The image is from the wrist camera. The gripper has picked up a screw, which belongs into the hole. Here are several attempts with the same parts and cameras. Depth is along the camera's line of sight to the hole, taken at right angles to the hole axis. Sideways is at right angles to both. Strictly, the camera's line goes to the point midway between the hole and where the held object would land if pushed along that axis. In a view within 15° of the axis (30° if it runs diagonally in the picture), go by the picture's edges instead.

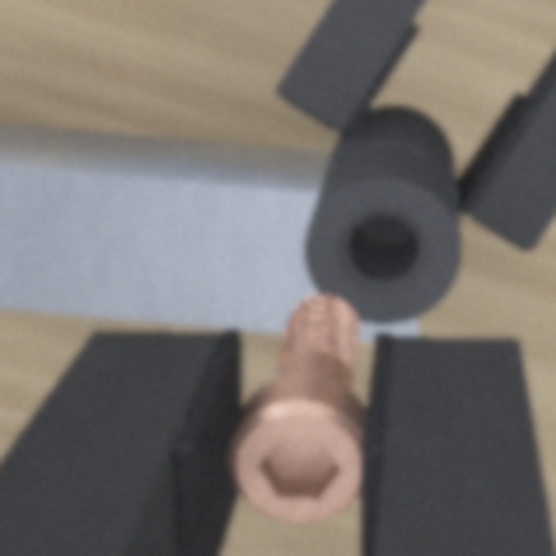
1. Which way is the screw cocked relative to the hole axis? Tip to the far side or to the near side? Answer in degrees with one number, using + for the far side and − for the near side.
-2

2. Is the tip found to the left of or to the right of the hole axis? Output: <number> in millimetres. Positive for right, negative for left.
-6

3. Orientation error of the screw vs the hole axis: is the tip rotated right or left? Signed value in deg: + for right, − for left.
-1
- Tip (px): [323, 324]
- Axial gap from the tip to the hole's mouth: 22 mm

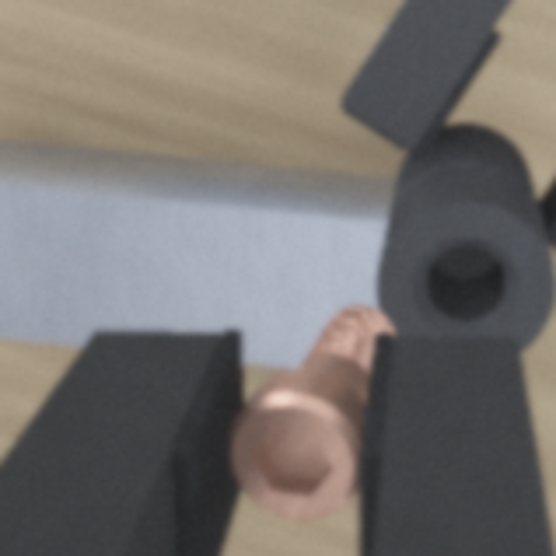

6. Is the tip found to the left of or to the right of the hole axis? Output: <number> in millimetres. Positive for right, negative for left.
-11

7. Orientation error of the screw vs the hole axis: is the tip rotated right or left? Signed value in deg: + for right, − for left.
8
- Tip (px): [361, 336]
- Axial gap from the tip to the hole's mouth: 5 mm

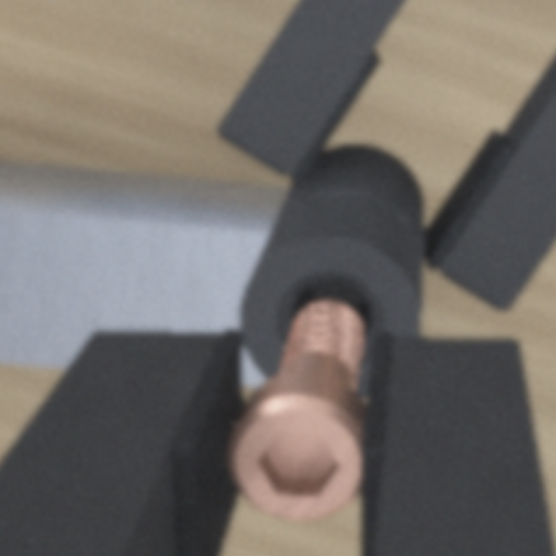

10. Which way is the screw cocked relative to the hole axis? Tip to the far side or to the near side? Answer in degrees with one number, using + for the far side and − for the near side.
0

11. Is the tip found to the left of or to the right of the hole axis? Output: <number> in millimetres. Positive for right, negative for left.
0

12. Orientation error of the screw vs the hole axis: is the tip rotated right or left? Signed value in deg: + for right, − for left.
0
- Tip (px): [328, 332]
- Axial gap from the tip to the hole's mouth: 2 mm

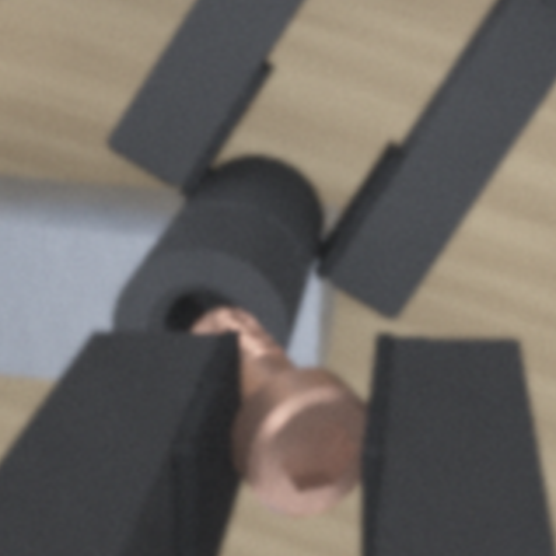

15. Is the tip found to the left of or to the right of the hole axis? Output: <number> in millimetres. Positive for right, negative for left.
3

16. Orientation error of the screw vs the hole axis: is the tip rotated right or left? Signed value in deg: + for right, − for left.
-26
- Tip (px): [223, 341]
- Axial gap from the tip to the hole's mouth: 7 mm

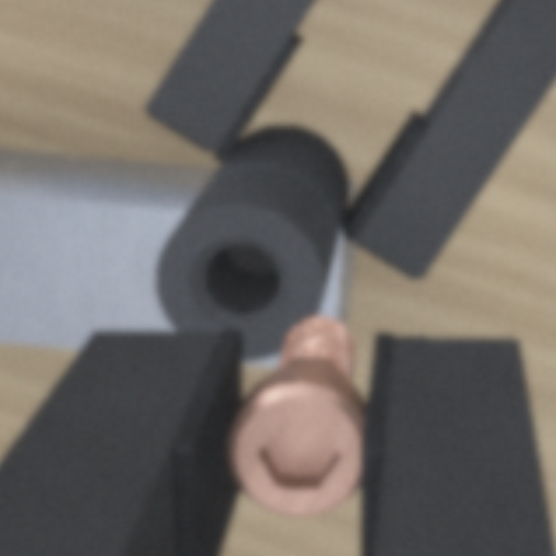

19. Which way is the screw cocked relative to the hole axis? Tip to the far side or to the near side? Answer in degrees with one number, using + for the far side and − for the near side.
7

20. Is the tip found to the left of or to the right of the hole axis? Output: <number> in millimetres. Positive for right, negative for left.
11

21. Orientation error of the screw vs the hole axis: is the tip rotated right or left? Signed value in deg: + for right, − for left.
0
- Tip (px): [320, 348]
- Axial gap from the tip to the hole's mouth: 13 mm

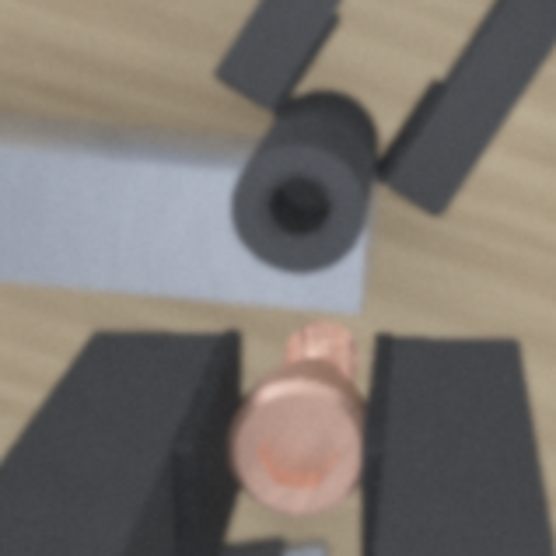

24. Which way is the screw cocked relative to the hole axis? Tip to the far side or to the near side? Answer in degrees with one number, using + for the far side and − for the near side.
8

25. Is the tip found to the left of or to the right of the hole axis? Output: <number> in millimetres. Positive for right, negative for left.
8
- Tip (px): [323, 354]
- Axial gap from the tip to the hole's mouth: 44 mm

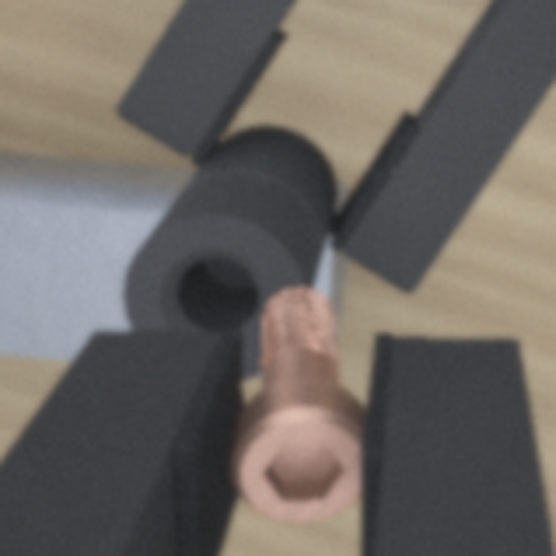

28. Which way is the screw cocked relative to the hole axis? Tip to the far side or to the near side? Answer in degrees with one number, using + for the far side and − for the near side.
-3

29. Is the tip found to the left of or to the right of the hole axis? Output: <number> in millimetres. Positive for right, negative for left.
9

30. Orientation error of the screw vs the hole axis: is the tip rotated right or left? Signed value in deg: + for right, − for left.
-10
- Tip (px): [298, 316]
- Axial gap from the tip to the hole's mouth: 3 mm

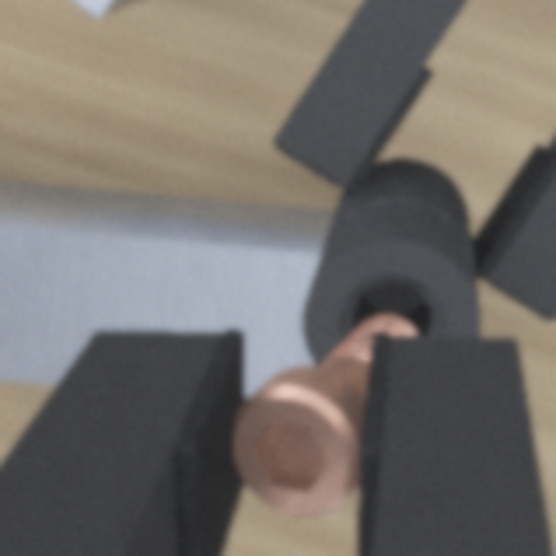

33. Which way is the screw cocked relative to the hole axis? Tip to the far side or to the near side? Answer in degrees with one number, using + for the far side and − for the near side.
0

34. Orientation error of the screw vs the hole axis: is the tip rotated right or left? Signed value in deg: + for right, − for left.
17
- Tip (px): [389, 346]
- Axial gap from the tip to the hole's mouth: 5 mm
